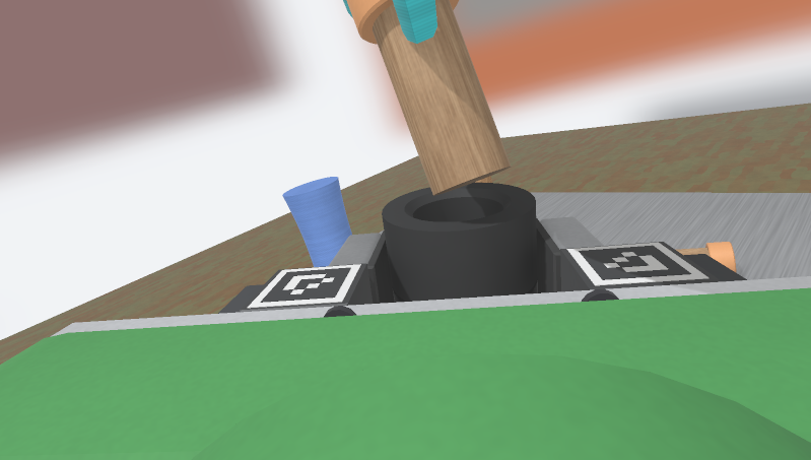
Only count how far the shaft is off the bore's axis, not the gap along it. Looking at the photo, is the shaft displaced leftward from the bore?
No
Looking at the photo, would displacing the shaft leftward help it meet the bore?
Yes
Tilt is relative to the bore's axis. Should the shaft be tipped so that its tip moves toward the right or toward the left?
Its tip should move toward the left.
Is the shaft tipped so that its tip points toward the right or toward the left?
Its tip points toward the right.
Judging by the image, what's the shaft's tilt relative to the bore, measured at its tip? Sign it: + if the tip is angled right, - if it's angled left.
16°
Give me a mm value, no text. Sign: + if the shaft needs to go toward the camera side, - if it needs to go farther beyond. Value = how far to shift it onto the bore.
-9.0
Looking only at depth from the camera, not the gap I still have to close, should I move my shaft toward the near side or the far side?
Toward the far side.
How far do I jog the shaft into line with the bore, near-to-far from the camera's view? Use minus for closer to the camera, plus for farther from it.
+9.0 mm
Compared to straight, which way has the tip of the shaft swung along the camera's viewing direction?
Toward the camera
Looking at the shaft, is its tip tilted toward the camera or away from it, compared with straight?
toward
